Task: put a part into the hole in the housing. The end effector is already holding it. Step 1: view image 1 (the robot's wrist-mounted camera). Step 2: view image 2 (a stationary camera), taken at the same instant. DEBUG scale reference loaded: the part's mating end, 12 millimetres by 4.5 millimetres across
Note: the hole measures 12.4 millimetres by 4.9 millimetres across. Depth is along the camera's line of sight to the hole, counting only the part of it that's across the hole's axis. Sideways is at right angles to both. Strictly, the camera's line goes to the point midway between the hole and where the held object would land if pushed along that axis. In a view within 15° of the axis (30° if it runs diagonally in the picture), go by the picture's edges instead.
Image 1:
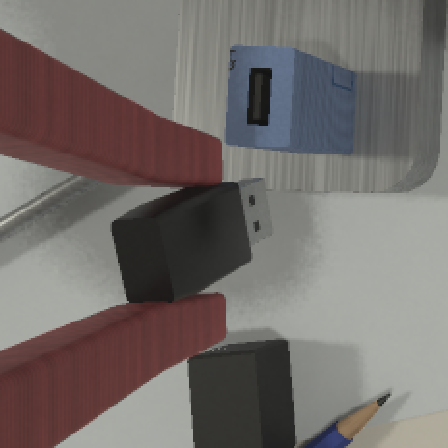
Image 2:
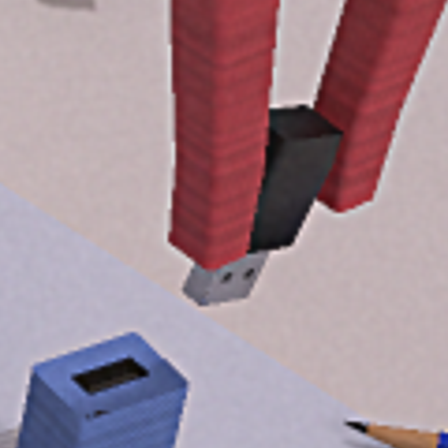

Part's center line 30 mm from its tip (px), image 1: [160, 253]
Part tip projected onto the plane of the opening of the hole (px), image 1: [273, 205]
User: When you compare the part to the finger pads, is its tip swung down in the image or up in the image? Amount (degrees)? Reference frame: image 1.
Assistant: Up, 15°
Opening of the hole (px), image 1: [259, 96]
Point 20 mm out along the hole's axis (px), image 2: [131, 279]
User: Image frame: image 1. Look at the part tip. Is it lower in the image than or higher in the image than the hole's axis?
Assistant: Lower
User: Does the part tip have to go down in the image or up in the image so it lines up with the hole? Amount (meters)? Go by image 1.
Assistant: Up, 0.023 m
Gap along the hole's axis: 0.006 m
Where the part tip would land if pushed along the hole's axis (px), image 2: [207, 321]
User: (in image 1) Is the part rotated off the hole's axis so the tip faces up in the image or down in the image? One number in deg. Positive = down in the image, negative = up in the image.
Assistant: -15
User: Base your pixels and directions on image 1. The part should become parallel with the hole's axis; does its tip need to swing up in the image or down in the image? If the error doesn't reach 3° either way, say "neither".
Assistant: Down
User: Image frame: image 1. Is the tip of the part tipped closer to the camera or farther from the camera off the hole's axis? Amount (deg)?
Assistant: 0°
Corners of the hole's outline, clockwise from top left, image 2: [70, 376], [131, 355], [151, 374], [89, 395]
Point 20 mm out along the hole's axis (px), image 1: [203, 82]
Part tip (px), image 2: [213, 295]
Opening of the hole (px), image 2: [110, 375]
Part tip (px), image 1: [259, 206]
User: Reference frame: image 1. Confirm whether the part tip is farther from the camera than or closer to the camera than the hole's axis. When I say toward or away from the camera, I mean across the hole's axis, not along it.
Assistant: Closer
